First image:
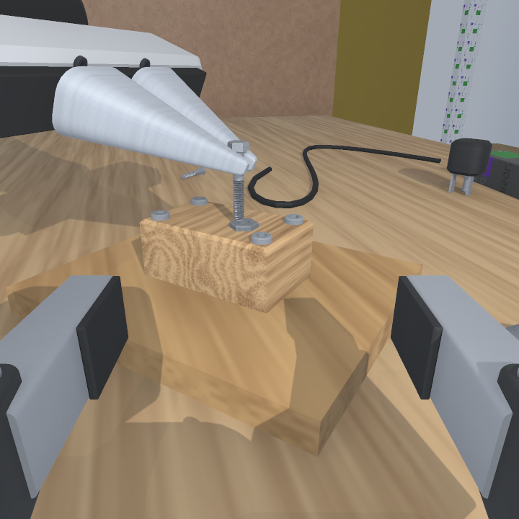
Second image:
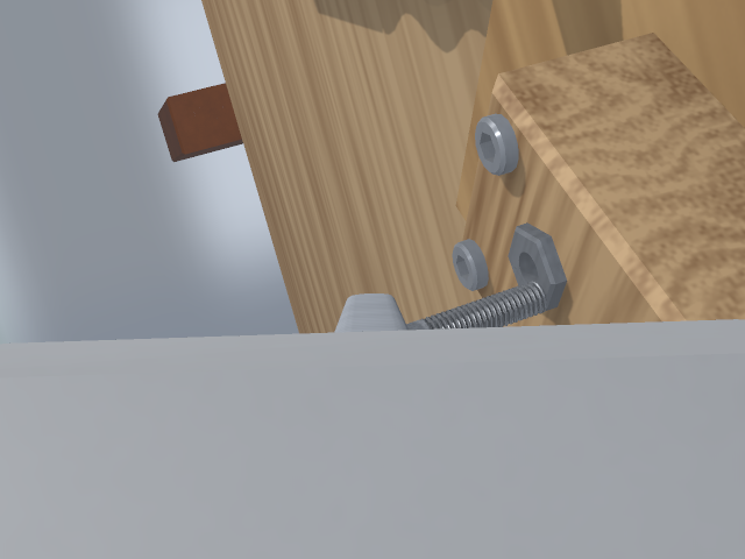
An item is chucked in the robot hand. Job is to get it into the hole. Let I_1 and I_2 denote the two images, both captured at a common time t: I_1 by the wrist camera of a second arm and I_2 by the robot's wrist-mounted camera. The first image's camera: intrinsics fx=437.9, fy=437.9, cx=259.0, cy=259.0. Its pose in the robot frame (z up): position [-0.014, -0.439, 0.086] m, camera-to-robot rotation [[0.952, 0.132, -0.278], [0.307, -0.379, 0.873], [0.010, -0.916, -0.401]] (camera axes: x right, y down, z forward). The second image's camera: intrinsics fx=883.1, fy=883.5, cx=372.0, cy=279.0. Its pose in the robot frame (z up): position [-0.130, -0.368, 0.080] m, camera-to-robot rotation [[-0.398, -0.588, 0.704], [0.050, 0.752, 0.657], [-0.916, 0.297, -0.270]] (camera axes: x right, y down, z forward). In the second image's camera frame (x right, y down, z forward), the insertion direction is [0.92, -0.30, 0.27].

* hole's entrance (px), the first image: (244, 222)
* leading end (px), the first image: (238, 219)
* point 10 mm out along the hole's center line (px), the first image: (243, 194)
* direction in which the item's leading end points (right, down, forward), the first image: [-0.01, 0.92, 0.40]
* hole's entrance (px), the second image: (528, 269)
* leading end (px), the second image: (538, 296)
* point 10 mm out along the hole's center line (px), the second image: (451, 295)
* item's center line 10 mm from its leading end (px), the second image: (461, 323)
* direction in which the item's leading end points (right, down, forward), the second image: [0.92, -0.30, 0.27]
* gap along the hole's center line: 0.2 mm
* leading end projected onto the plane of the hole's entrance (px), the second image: (539, 296)
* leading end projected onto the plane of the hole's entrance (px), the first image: (238, 219)
